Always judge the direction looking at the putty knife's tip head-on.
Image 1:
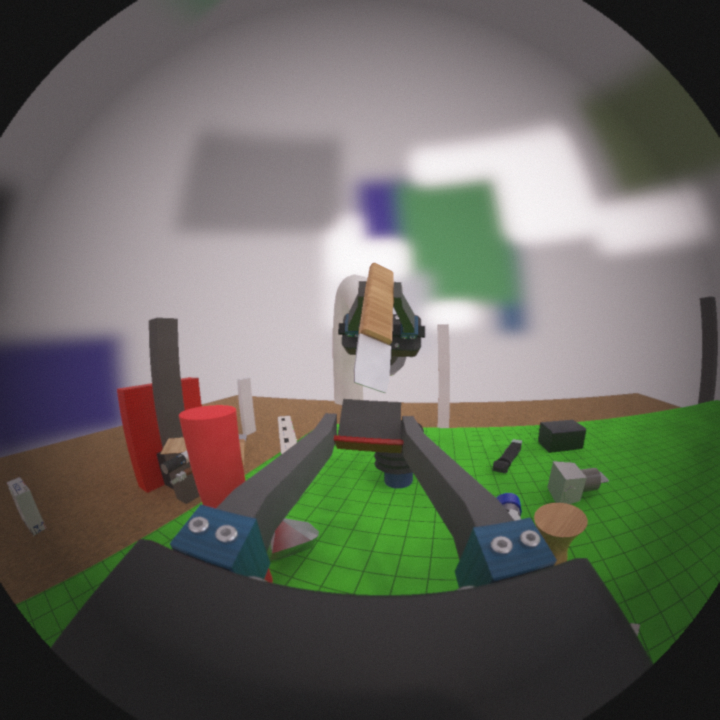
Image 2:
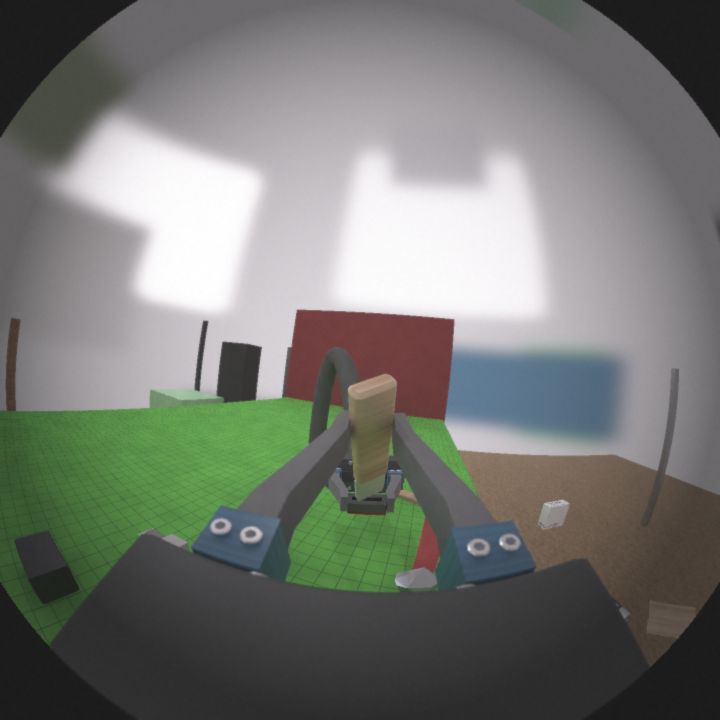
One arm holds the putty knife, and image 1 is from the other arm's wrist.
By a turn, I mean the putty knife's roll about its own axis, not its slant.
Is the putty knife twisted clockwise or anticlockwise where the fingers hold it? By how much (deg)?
31° clockwise
